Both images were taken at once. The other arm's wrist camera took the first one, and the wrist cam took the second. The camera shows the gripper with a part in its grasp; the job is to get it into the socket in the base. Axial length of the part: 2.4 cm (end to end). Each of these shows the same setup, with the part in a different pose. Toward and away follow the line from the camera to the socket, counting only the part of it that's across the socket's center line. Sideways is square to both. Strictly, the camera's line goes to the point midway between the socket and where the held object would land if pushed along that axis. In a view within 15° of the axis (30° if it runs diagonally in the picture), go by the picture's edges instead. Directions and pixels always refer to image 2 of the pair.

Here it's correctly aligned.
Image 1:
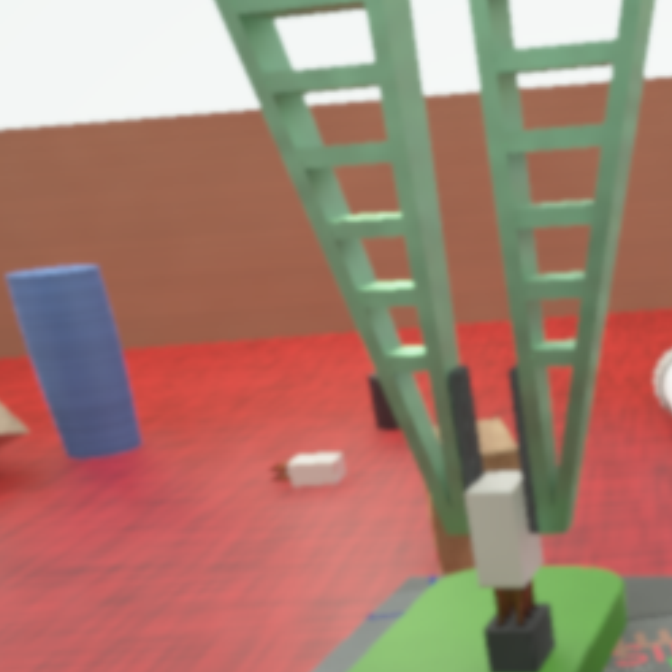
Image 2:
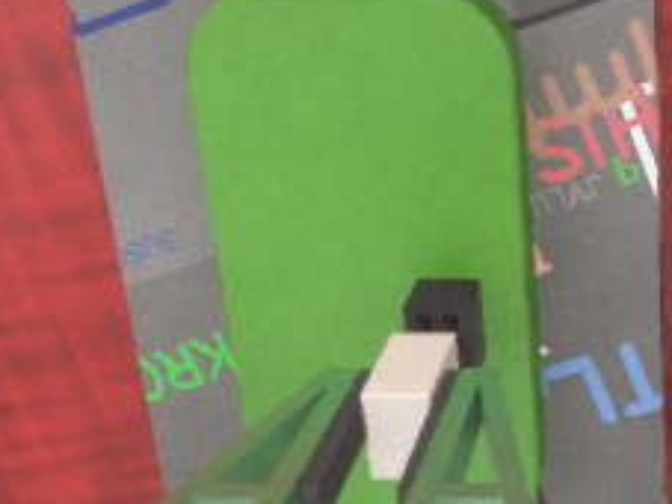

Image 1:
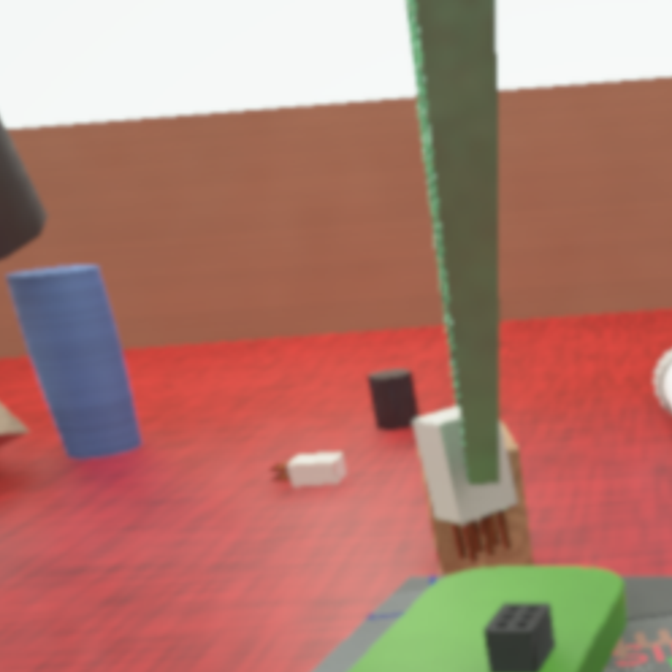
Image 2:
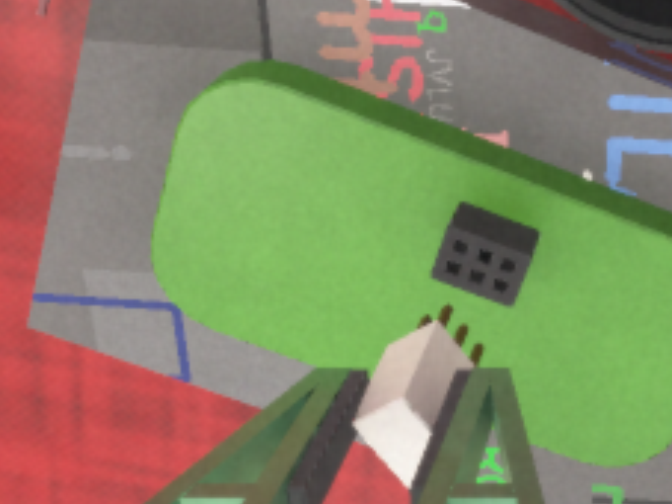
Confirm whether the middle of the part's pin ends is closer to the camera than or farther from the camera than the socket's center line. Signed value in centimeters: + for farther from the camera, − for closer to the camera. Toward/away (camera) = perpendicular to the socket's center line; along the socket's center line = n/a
0.42

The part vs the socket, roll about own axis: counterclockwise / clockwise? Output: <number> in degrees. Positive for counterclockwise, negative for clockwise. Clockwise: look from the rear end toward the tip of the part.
-37

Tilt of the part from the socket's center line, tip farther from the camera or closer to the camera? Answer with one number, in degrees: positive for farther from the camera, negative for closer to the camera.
-4

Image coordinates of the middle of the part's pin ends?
(453, 332)

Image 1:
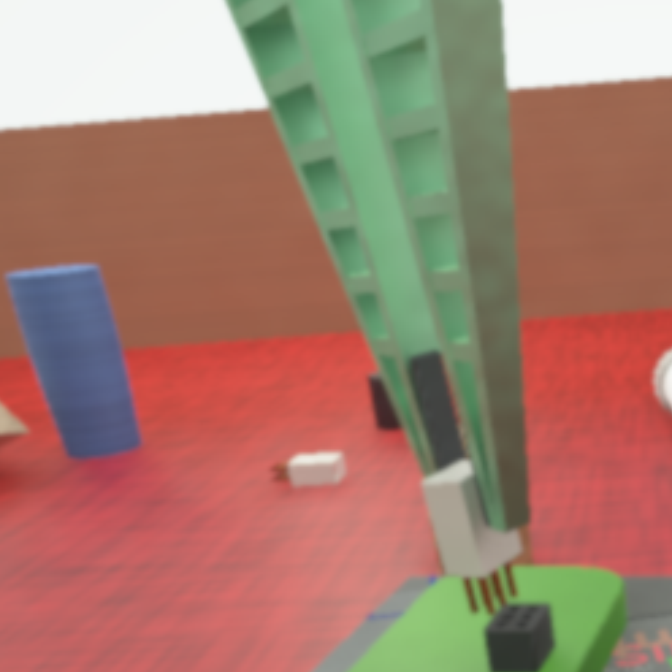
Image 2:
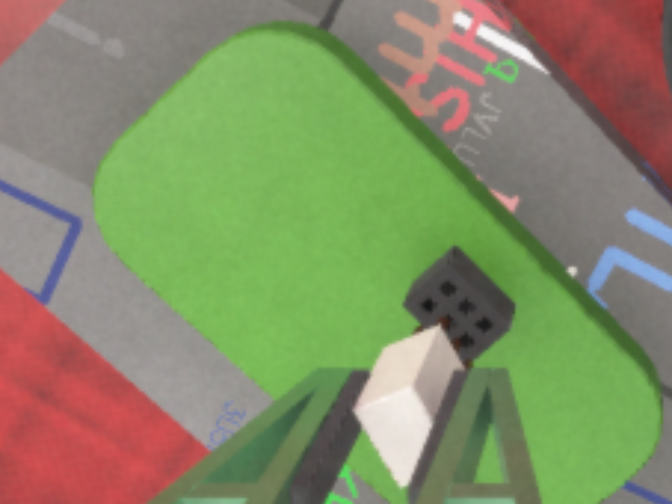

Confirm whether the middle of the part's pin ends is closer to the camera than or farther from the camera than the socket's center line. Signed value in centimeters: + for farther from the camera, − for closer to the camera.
0.36

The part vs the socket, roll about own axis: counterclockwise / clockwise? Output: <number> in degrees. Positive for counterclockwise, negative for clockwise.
-17

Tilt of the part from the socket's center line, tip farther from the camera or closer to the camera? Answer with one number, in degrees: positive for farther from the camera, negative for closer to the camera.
-5

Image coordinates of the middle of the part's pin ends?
(444, 346)
